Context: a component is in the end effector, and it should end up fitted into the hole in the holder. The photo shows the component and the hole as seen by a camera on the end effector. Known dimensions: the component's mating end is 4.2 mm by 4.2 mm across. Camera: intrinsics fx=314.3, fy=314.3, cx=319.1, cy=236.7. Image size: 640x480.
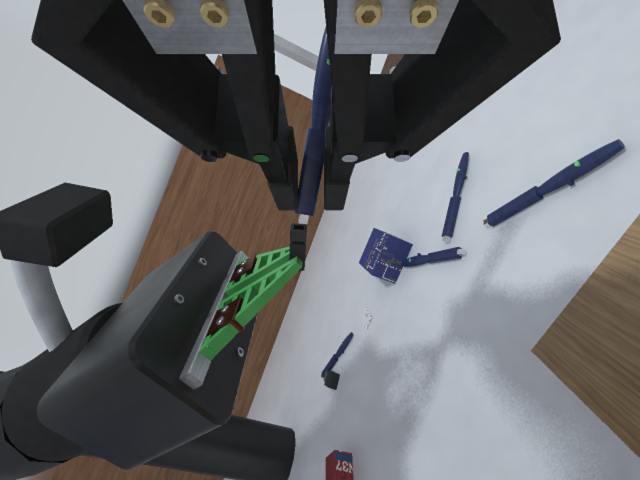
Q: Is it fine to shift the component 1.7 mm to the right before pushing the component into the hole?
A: Not yet. That move goes the wrong way. Tilt the component's back end 7 degrees to the left and 8 degrees toward the viewer, pivoting on its tip. Turn it 4 degrees clockwise, as seen from its back end. Move the component 1.7 mm to the left. Then guide it straight in.

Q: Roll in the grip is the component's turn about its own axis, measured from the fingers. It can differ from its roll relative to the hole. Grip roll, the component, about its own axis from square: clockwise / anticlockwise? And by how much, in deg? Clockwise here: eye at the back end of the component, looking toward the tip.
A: Can't tell exactly from this view: probably between 12 degrees clockwise and 41 degrees anticlockwise. I'd look again from closer, or from another side.

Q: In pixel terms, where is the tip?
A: (302, 222)

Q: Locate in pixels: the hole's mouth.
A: (298, 227)

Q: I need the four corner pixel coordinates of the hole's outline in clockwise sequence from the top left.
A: (294, 224), (304, 225), (303, 229), (293, 229)

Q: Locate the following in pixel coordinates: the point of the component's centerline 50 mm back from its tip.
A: (321, 112)

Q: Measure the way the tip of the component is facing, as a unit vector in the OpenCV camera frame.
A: [-0.18, 0.93, 0.31]

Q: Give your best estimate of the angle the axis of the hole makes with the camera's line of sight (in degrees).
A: 65 degrees

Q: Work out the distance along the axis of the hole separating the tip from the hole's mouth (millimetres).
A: 2.6 mm

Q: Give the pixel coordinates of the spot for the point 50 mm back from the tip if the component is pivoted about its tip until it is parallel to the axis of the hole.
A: (308, 111)

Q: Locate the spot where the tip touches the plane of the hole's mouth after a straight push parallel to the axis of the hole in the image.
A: (302, 227)
